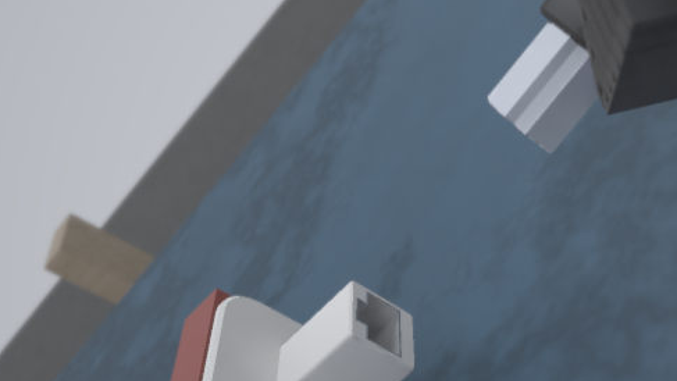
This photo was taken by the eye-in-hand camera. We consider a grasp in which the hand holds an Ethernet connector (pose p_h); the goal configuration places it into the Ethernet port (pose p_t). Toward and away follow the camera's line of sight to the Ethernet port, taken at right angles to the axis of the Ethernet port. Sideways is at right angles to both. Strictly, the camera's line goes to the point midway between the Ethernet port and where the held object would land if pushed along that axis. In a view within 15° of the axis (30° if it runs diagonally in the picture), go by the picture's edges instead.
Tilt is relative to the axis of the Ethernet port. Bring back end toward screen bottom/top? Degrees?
Toward screen bottom, 8°
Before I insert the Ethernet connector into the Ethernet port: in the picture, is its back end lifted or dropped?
Lifted
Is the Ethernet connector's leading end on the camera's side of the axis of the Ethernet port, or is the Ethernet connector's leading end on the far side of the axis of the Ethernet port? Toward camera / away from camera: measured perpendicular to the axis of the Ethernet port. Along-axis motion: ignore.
camera's side
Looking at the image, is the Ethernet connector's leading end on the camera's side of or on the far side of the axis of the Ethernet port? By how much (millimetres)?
camera's side, 9 mm
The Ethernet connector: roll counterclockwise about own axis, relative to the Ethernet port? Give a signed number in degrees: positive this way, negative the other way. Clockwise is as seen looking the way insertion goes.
17
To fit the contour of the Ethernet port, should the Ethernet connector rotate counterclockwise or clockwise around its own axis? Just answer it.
clockwise
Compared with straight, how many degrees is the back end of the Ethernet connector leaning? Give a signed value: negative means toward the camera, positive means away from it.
+13°
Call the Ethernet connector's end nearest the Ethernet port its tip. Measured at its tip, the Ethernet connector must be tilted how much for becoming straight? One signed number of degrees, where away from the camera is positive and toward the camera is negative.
+13°
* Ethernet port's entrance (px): (383, 324)
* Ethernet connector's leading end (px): (518, 126)
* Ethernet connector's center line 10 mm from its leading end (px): (560, 74)
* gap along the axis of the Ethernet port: 46 mm
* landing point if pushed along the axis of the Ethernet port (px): (325, 307)
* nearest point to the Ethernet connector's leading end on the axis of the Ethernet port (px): (569, 157)
